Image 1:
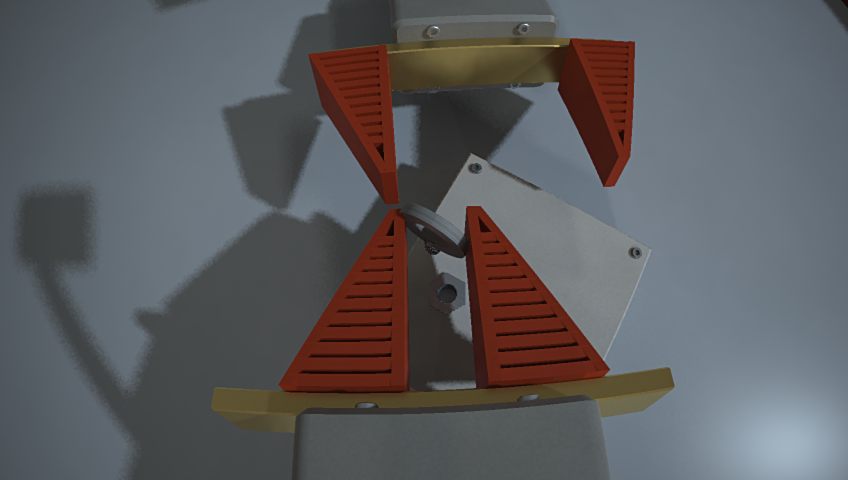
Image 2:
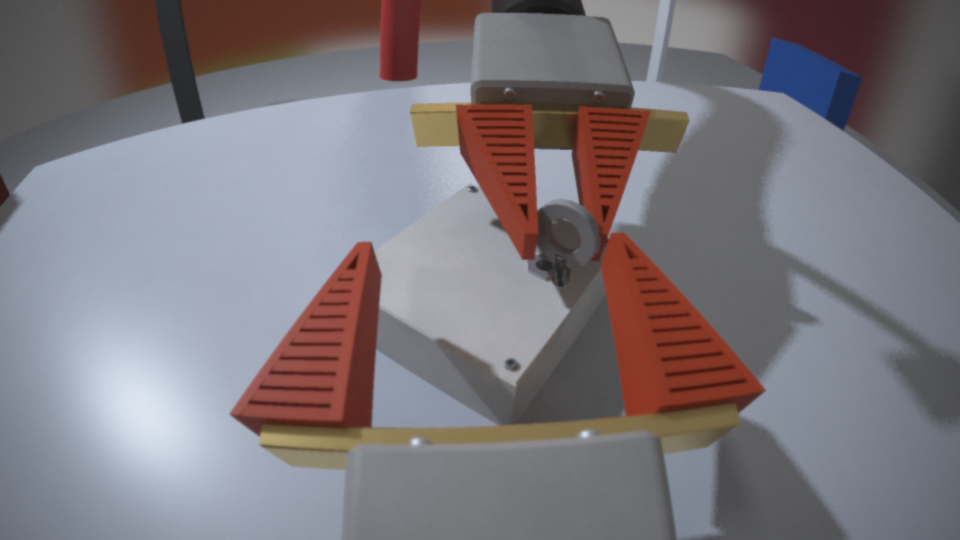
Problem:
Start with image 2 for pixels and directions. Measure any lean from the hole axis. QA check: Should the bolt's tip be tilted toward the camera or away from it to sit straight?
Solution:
The tip should be tilted 3° away from the camera.
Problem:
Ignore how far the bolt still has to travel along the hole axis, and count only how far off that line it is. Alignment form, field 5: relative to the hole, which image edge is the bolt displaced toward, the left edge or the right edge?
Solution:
Right edge
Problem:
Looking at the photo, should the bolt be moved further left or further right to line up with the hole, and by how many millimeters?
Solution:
Further left, 6.8 mm
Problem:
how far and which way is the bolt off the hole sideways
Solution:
6.8 mm right
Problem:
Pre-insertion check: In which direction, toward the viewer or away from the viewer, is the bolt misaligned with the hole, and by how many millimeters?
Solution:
Toward the viewer, 14.2 mm
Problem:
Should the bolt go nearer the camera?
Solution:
No
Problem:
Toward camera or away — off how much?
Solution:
14.2 mm toward the camera.
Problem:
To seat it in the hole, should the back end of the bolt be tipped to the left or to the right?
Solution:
right
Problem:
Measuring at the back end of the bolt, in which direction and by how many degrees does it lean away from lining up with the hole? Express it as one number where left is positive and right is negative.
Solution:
+3°
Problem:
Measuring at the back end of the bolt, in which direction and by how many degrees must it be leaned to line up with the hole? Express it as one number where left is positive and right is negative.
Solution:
-3°
